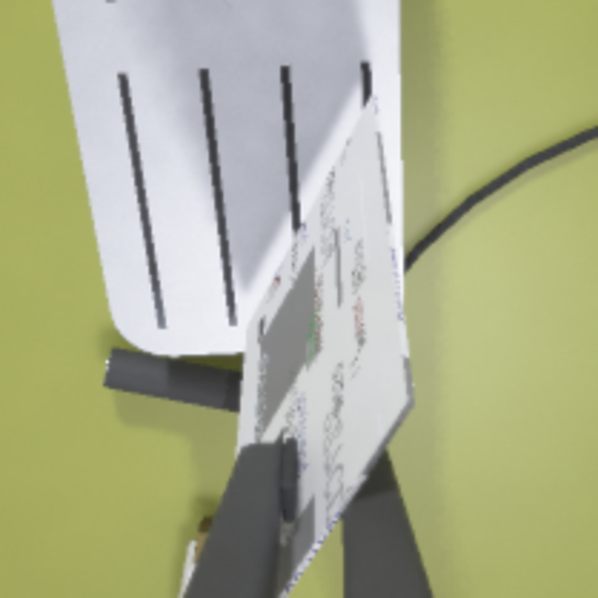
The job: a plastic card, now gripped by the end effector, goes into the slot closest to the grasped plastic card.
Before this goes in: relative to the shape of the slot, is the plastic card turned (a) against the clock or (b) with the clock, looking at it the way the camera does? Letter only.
b

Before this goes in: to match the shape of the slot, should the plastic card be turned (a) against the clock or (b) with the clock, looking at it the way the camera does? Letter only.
a

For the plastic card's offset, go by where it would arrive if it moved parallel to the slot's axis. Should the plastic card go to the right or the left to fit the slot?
It should go to the left.

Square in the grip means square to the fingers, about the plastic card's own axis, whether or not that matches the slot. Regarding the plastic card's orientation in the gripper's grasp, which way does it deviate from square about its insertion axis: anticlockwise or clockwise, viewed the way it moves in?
Clockwise
